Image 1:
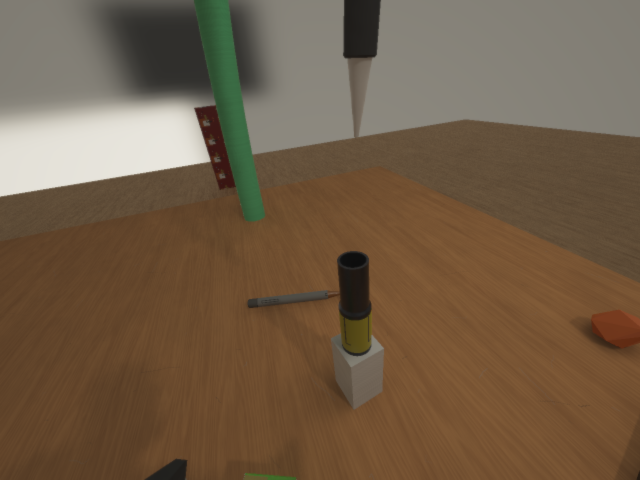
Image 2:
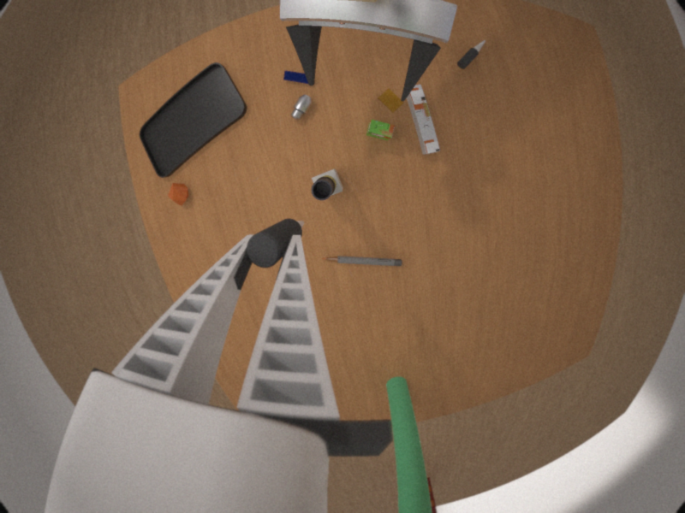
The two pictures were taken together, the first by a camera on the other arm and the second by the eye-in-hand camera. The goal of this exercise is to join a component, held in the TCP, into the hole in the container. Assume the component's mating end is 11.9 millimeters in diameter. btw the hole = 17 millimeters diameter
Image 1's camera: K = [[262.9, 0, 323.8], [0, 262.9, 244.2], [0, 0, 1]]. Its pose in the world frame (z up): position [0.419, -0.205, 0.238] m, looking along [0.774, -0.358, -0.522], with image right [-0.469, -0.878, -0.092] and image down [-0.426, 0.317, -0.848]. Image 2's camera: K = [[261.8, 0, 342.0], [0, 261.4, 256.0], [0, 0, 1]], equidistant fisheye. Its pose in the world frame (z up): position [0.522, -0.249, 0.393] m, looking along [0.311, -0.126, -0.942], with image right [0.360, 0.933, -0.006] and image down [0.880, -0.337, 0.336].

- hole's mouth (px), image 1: (353, 259)
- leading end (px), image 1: (356, 136)
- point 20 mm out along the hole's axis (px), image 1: (351, 232)
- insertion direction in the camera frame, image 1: [0.09, 0.85, 0.52]
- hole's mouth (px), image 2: (321, 190)
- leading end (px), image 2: (302, 222)
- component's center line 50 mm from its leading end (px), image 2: (282, 236)
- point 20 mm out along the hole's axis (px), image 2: (319, 192)
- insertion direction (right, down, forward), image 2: [0.01, -0.34, 0.94]
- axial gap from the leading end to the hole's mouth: 70 mm
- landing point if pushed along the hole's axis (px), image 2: (313, 207)
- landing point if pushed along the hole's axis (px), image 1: (359, 244)

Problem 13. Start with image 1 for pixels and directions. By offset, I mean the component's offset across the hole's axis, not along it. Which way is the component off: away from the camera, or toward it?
away

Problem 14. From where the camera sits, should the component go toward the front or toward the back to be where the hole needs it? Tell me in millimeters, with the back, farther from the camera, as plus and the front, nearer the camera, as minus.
-18 mm
